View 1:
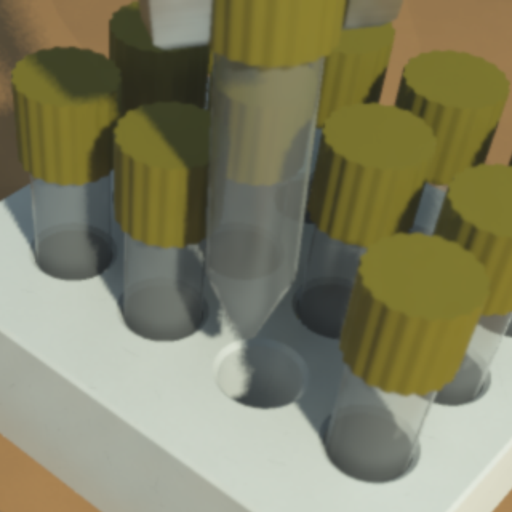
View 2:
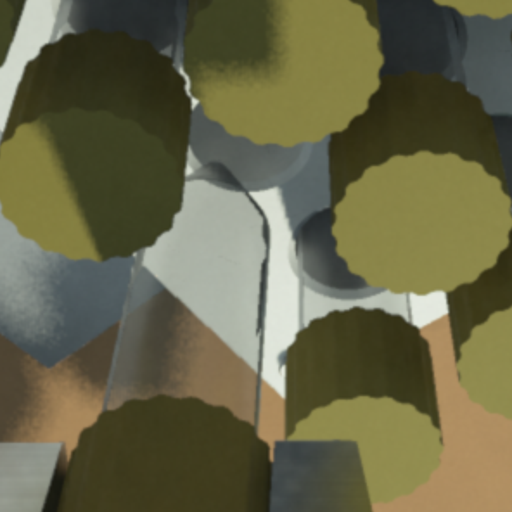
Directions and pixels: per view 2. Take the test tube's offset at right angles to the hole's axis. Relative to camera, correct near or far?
Far
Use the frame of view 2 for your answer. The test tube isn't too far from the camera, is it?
No, it isn't.
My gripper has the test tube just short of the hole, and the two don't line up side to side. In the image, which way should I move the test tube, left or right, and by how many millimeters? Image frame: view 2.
Right, 3.5 mm
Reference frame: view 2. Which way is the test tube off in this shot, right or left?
It's off to the left.
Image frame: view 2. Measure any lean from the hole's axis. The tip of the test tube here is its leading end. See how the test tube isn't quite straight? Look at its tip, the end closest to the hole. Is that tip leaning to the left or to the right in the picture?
Right
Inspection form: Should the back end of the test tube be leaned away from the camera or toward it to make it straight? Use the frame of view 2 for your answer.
The back end should be leaned 4° away from the camera.
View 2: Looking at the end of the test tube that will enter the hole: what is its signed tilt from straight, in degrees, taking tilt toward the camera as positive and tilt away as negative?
-4°
